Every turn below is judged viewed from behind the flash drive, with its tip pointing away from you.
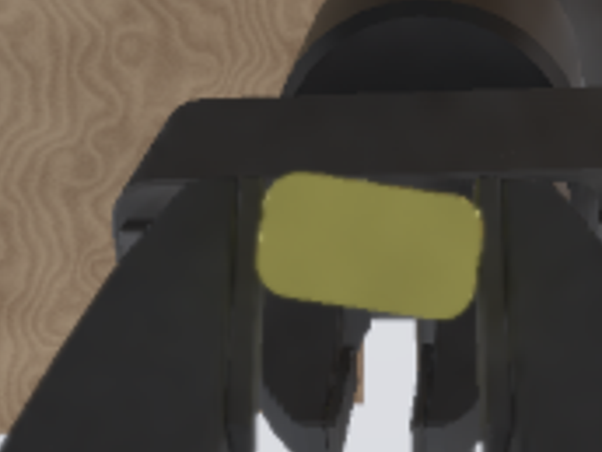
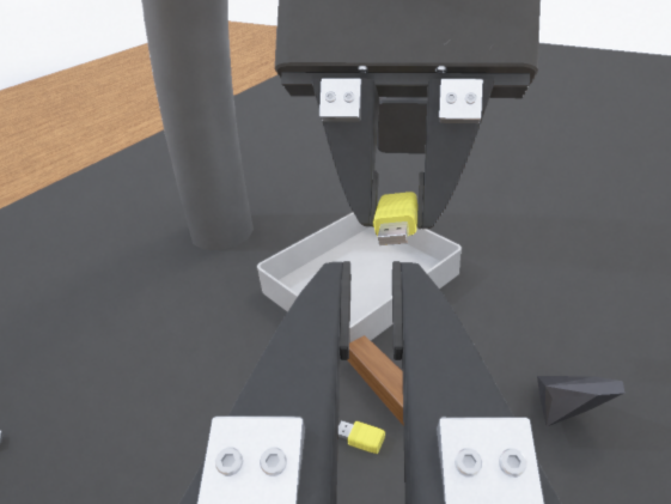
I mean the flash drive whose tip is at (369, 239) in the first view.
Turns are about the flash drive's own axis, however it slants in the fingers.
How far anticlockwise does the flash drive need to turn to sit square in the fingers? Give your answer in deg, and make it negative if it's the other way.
+9

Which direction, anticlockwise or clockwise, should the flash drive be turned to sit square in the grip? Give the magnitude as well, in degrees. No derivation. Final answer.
Anticlockwise, 9°
